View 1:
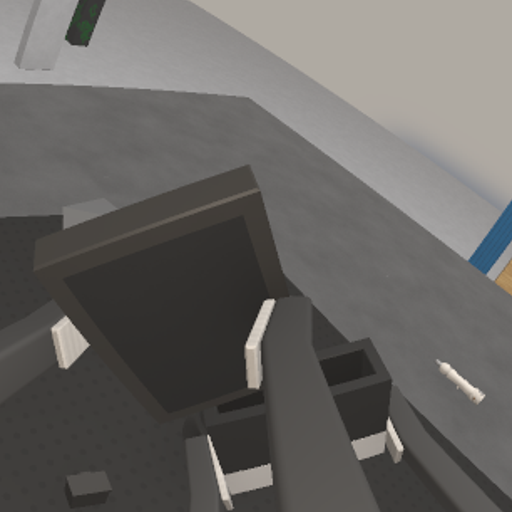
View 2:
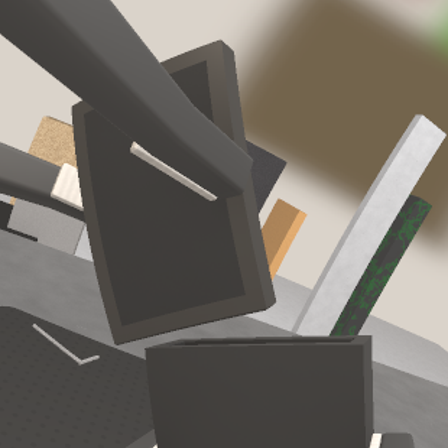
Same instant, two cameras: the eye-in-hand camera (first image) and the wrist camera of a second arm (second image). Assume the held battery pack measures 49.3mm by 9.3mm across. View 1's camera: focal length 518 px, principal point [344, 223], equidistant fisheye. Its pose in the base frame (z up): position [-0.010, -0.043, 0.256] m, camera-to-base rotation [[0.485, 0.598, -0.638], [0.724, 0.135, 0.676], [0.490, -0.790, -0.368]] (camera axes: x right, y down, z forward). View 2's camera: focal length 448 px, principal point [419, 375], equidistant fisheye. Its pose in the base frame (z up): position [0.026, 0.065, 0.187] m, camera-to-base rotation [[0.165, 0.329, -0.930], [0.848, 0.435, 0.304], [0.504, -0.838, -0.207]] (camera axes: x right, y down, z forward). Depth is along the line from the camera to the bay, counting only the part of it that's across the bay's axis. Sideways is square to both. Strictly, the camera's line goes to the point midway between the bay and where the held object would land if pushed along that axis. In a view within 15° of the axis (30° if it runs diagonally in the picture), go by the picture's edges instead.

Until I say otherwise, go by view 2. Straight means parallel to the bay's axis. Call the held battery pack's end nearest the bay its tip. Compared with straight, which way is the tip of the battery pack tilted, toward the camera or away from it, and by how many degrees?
Away from the camera, 4°

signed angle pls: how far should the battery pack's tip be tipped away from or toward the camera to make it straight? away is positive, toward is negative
-4°

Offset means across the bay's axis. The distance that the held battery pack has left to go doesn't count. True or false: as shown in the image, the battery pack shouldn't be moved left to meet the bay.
True

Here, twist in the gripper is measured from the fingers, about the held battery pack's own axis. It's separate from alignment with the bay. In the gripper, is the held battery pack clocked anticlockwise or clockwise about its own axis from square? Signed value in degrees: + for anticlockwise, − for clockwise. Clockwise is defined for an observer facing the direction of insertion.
23

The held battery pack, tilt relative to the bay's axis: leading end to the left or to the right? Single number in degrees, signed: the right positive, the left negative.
12

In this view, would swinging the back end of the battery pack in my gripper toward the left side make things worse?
Yes

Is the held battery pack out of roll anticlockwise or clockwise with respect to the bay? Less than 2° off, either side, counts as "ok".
ok
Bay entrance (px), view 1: [293, 380]
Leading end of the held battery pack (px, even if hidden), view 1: [231, 387]
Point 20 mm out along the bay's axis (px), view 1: [288, 337]
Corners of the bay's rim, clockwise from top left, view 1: [210, 385], [362, 348], [375, 373], [216, 413]
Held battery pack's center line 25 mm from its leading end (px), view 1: [206, 344]
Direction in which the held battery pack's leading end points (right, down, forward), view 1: [0.09, 0.70, 0.70]
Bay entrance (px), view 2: [257, 340]
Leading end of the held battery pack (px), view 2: [191, 325]
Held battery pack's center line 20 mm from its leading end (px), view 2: [173, 254]
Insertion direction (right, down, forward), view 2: [0.00, 0.98, 0.19]
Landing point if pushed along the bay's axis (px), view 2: [192, 342]
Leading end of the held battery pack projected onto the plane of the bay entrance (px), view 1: [234, 397]

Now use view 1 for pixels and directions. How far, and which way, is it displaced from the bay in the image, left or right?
19 mm left
